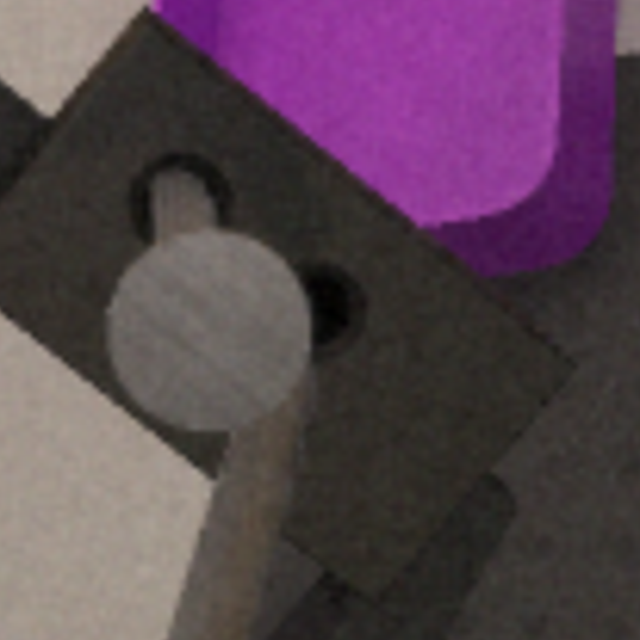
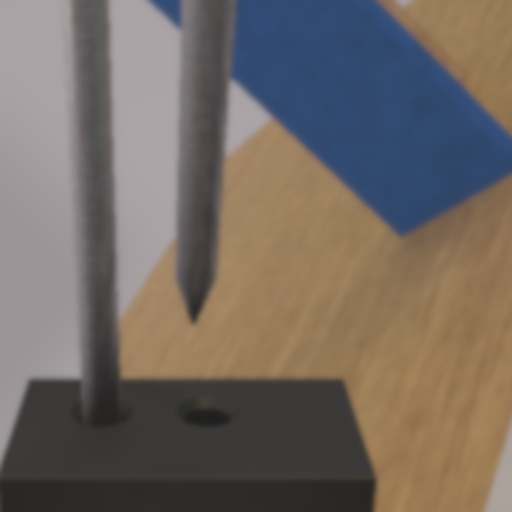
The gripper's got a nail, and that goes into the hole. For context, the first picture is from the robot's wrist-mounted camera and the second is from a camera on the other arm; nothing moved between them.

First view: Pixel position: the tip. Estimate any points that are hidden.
(295, 339)
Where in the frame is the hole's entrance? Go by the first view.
(314, 311)
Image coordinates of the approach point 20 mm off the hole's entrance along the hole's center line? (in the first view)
(341, 365)
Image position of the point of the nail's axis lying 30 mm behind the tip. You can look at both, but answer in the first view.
(224, 592)
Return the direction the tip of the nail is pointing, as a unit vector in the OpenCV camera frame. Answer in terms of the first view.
[0.17, -0.36, 0.92]
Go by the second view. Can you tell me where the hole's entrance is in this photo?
(207, 411)
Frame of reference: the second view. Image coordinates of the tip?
(193, 322)
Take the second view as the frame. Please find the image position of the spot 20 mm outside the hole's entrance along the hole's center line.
(209, 232)
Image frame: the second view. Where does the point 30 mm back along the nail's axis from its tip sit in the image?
(206, 46)
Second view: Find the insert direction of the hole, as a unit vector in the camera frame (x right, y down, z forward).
[0.00, 0.92, 0.40]
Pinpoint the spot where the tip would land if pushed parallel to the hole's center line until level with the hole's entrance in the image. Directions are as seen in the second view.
(193, 416)
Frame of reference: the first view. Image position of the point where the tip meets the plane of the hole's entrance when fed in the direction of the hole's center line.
(284, 312)
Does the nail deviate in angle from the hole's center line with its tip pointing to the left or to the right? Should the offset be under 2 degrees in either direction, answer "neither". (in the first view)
Right
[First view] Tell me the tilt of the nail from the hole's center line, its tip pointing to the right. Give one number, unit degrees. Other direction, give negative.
11
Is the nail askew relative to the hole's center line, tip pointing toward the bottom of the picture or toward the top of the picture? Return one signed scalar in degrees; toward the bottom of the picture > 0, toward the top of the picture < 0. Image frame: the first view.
-16
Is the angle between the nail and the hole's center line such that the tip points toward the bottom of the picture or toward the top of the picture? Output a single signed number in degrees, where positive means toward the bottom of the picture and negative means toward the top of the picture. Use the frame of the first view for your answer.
-16
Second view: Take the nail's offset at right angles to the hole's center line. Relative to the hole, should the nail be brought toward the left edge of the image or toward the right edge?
It should be brought toward the right edge.
